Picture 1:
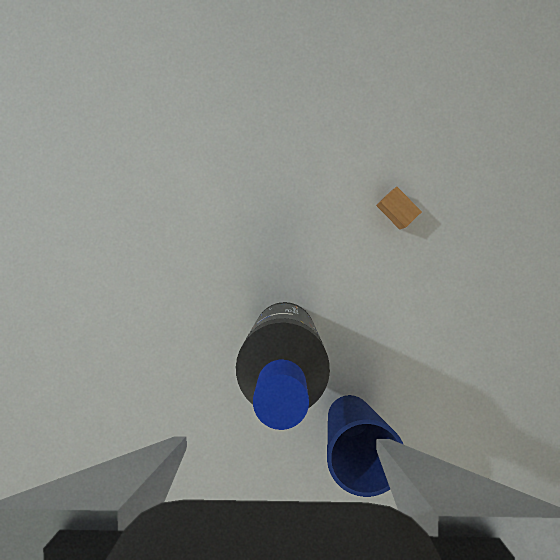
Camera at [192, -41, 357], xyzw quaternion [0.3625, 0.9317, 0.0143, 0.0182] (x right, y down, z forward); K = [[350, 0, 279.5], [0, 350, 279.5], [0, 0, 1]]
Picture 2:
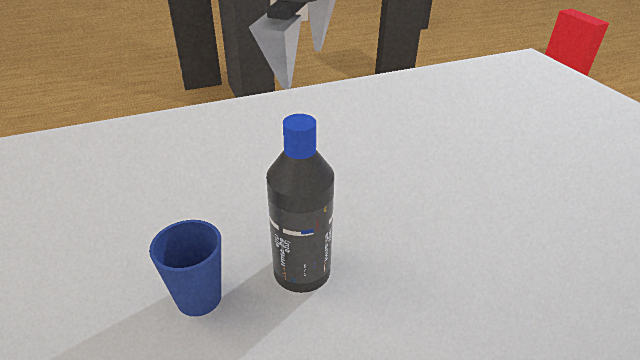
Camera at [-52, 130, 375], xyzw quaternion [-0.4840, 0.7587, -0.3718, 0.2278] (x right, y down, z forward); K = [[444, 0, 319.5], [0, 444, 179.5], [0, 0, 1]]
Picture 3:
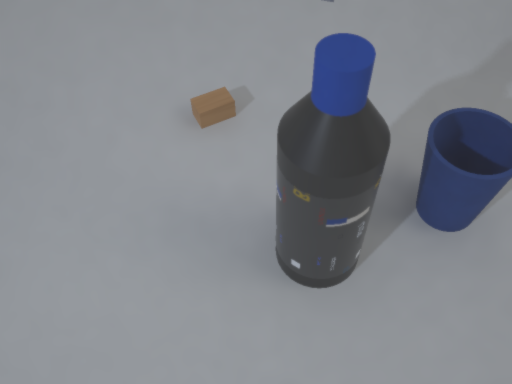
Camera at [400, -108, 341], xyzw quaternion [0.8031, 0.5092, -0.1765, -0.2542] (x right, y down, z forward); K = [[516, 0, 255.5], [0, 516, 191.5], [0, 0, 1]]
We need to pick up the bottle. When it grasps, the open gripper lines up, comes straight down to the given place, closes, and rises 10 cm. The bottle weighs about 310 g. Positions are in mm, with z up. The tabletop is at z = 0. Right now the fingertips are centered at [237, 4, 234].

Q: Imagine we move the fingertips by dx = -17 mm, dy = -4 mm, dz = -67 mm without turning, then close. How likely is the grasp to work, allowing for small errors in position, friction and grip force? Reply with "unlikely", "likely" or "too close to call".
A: unlikely
